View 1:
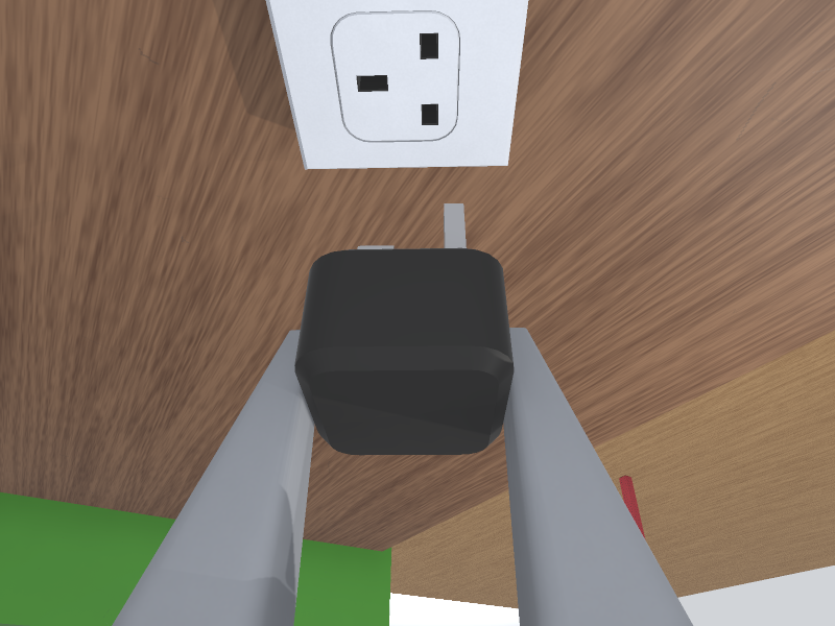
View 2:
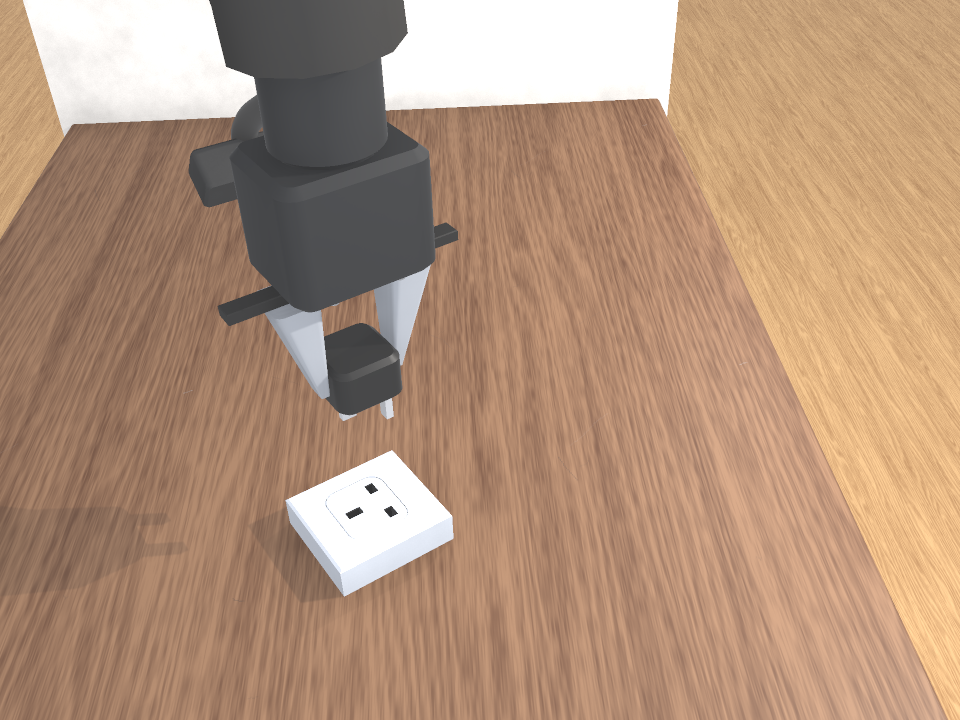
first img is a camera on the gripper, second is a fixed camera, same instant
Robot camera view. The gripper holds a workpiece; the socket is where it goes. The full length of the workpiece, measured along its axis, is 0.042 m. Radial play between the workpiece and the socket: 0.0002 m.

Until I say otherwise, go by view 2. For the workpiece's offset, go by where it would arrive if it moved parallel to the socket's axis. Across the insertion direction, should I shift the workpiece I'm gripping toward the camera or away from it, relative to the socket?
I should shift it toward the camera.
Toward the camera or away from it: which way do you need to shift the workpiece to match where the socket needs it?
Toward
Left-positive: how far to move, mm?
4.0 mm
